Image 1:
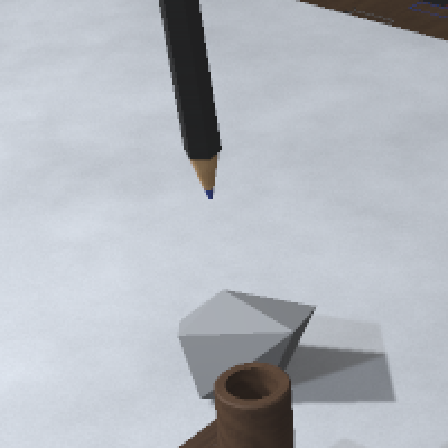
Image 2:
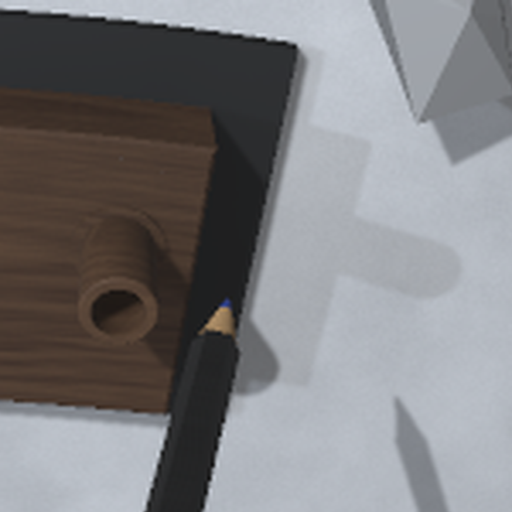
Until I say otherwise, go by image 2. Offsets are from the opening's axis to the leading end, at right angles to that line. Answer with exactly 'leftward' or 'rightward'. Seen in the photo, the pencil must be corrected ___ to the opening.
leftward
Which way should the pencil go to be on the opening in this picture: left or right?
left
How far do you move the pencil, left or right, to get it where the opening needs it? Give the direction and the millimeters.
18.7 mm left
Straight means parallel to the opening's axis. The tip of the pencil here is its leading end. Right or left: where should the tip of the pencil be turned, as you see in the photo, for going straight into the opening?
left
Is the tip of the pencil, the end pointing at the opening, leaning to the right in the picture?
Yes
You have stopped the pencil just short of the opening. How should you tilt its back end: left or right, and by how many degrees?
Right, 12°
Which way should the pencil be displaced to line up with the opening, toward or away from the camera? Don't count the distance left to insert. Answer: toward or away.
away
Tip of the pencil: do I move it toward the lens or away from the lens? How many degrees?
Away from the lens, 4°
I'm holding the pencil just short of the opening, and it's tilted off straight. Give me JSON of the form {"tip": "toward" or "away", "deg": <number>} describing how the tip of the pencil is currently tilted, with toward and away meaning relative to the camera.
{"tip": "toward", "deg": 4}
